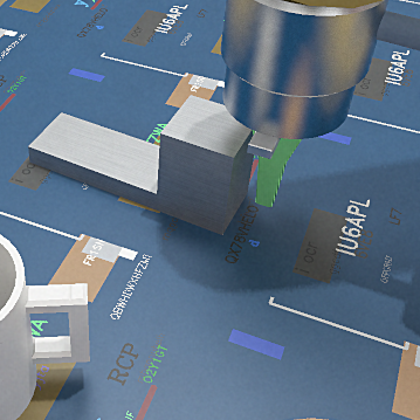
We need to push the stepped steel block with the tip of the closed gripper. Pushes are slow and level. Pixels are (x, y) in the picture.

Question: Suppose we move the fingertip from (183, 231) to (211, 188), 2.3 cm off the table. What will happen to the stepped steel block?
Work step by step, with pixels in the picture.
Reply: In the picture, it goes mostly up.
The center of mass is at (171, 162).
The push's line passes right of the center of mass.
Pushing up, right of the center of mass, turns it counterclockwise.
Answer: It slides, and turns counterclockwise by about 10° (seen from above).
